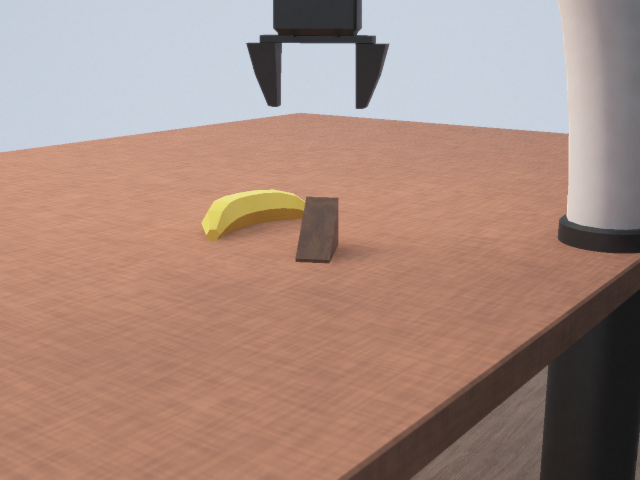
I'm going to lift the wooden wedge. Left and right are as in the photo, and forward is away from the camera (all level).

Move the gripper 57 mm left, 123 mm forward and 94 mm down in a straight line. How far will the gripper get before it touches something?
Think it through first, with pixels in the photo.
Path of the gripper's tip: [317, 107] to [257, 195]
Height above the table: 132 mm to 38 mm
Nothing is in the way.
Answer: All the way
